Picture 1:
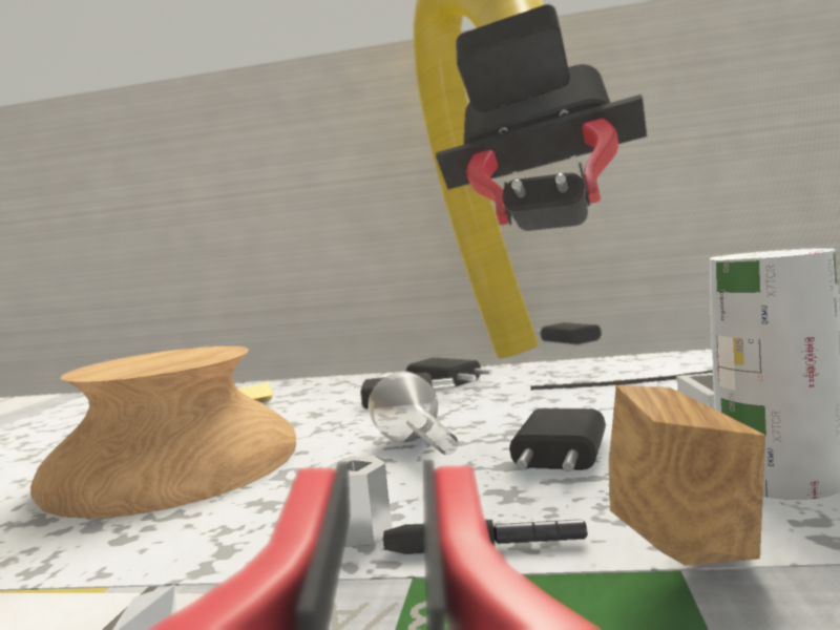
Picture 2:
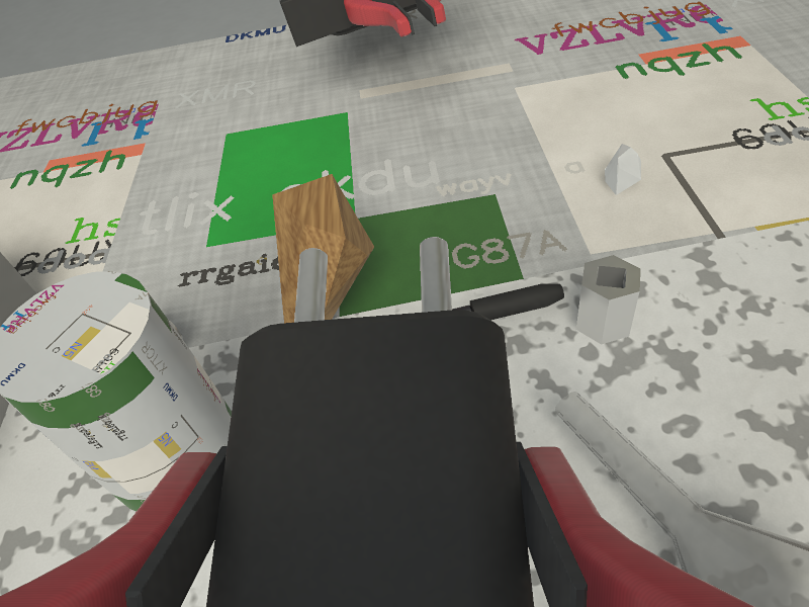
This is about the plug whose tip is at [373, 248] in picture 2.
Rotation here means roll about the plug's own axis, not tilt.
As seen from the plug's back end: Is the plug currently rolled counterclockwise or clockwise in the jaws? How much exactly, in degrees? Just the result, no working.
counterclockwise, 8°

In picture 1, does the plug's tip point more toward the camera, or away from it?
toward

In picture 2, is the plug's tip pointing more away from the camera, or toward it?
away
